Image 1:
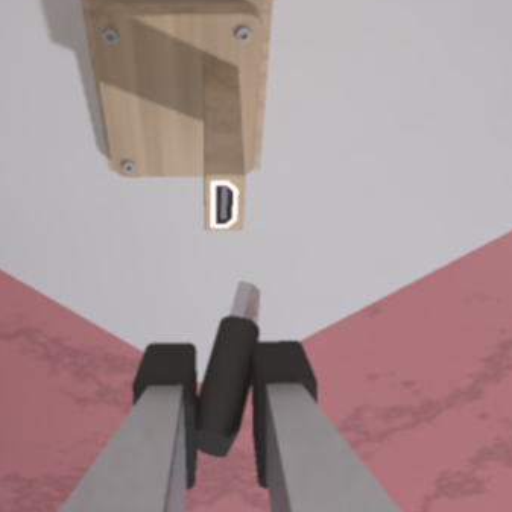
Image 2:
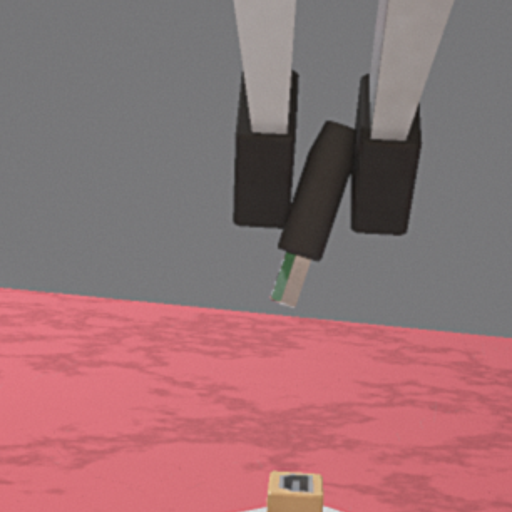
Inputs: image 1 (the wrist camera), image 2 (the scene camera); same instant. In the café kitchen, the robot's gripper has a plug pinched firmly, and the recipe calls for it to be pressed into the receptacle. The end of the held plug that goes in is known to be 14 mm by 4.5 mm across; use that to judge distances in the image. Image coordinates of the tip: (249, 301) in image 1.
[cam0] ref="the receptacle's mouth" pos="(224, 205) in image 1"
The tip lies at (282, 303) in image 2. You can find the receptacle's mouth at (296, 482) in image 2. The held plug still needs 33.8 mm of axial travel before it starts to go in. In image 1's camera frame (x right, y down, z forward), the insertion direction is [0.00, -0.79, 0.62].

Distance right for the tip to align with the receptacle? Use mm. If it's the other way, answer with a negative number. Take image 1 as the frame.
-4.9

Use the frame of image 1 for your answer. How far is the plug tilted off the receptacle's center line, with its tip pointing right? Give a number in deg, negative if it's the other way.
15

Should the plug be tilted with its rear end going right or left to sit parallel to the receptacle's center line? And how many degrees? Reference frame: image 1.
Right, 15°

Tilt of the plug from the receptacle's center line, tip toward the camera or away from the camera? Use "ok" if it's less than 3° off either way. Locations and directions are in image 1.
ok

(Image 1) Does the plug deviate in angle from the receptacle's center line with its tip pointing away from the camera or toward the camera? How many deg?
Toward, 2°

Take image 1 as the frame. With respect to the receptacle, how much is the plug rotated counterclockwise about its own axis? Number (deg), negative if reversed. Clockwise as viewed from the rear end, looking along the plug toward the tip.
1

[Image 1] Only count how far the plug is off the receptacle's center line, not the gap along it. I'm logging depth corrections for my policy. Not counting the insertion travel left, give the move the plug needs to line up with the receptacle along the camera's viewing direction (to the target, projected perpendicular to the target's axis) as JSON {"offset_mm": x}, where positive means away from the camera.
{"offset_mm": 4.6}

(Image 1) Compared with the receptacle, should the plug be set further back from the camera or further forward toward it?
Further back
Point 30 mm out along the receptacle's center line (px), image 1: (226, 301)
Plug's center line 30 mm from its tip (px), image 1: (214, 431)
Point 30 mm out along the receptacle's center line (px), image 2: (306, 323)
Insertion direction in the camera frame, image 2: [-0.05, 0.99, 0.15]
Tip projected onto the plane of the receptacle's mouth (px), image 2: (270, 486)
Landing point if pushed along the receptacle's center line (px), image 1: (243, 190)

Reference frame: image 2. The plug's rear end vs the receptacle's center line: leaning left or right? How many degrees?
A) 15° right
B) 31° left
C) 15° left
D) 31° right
A

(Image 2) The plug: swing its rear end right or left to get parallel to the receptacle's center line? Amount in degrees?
Left, 15°

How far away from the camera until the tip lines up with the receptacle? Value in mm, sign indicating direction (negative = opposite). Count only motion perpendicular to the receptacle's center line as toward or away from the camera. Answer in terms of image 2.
4.9
